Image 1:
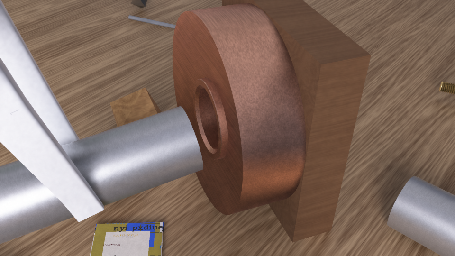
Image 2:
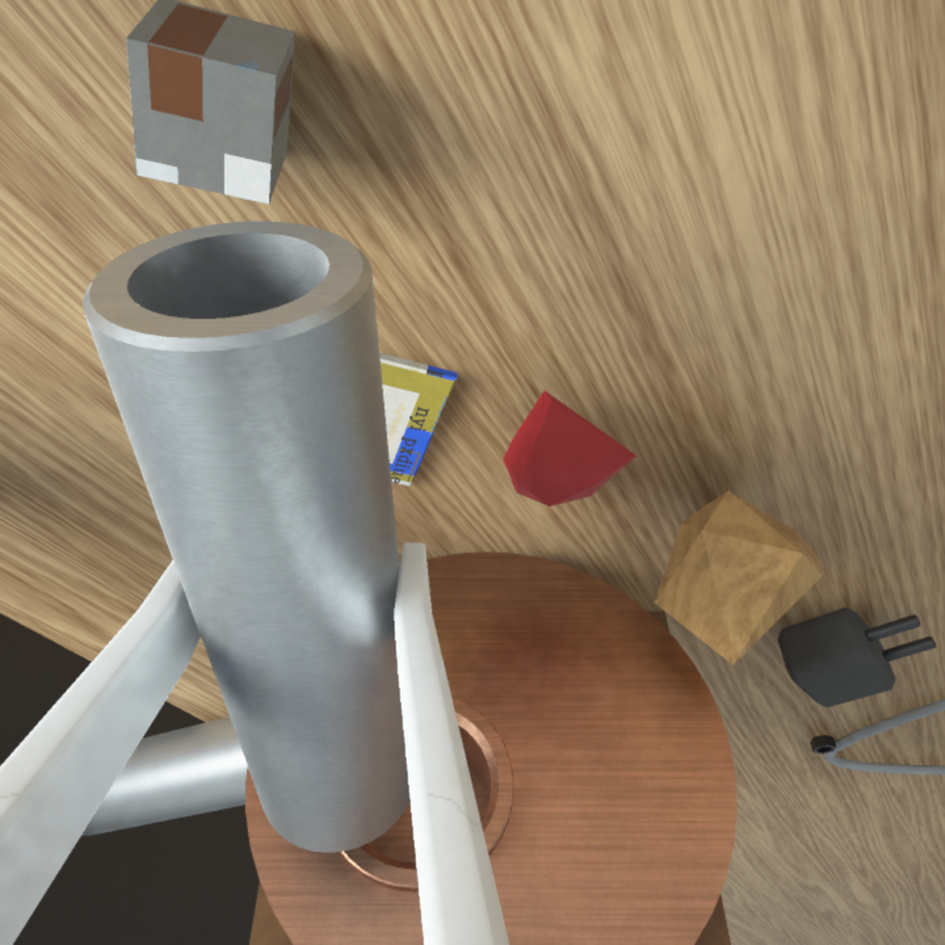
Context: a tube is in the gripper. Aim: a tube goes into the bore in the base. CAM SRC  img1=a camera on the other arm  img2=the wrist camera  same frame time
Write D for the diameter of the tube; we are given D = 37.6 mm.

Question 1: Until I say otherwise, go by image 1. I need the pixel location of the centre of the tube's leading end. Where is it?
[190, 138]
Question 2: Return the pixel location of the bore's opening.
[206, 119]
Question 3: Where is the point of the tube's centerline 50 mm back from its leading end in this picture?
[103, 168]
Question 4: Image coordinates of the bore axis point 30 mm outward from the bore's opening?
[157, 130]
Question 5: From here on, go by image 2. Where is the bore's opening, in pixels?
[418, 781]
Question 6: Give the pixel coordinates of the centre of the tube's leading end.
[339, 772]
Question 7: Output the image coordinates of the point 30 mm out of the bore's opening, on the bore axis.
[411, 733]
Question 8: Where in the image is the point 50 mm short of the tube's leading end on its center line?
[311, 642]
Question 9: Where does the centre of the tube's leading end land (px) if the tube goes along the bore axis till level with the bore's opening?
[347, 795]
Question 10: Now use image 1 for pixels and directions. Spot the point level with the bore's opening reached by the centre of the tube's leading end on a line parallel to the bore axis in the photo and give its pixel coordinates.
[216, 132]
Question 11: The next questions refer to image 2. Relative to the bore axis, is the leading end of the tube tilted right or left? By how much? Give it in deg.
Left, 2.3°
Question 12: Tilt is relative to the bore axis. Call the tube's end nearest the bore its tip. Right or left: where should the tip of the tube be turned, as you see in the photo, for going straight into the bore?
right
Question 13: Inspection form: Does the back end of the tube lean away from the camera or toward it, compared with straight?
The back end leans 8.2° away from the camera.
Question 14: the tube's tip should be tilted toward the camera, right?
no
